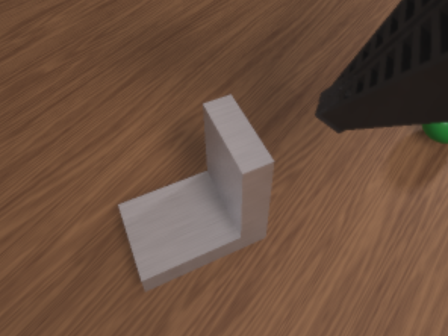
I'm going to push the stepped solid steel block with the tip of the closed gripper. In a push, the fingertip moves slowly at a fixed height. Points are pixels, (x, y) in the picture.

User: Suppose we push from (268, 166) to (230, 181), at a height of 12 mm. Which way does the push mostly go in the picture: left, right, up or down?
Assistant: left

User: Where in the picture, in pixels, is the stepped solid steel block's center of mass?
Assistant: (213, 195)

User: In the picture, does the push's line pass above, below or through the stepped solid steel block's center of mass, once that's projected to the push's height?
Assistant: Above it

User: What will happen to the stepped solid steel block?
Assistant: It slides, and turns counterclockwise by about 10° (seen from above).
